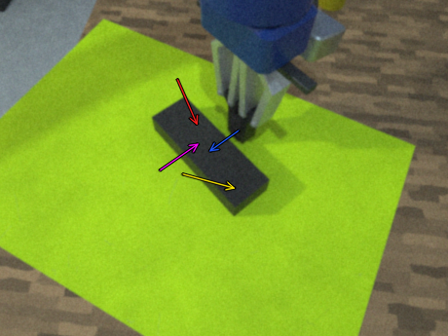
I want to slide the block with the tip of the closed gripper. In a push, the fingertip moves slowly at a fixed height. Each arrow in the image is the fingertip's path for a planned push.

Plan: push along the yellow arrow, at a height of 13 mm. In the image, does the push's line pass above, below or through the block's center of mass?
Below it

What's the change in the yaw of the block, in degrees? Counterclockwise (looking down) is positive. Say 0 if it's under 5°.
17
